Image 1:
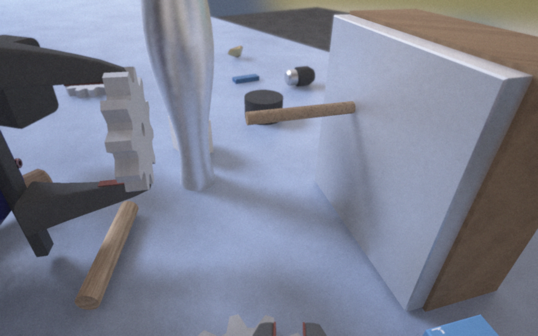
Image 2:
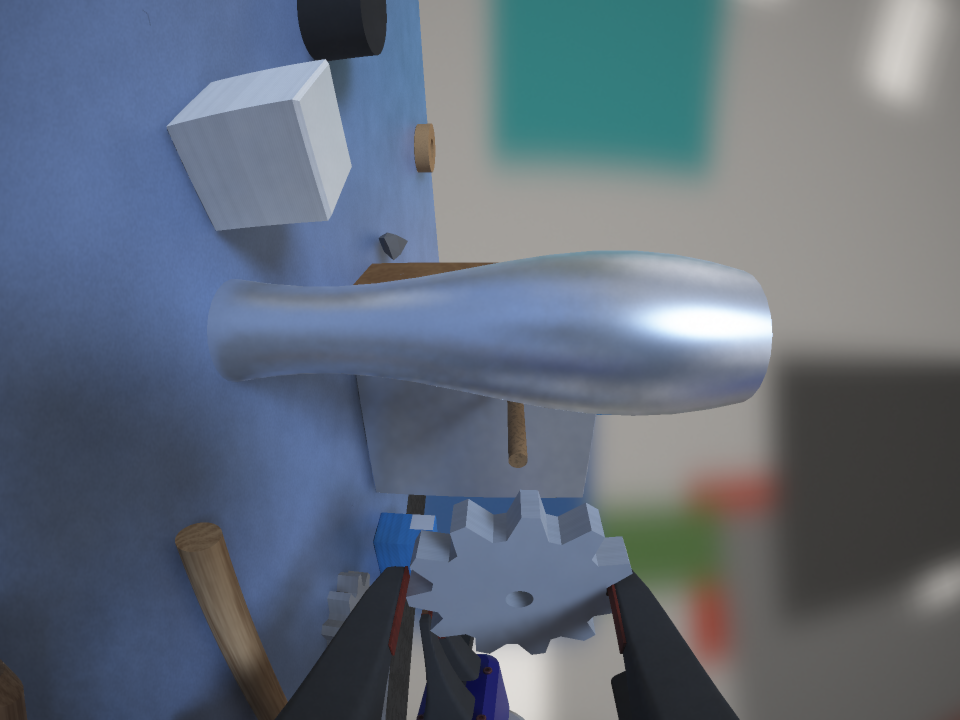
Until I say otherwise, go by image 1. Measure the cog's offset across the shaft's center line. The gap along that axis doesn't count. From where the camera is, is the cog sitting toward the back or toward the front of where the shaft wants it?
back
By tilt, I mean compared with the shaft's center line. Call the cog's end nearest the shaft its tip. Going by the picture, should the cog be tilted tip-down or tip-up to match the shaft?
tip-up
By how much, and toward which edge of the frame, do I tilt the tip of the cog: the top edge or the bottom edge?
2° toward the top edge
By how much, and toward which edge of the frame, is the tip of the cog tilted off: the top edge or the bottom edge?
2° toward the bottom edge
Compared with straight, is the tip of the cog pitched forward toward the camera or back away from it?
The tip is pitched forward toward the camera.
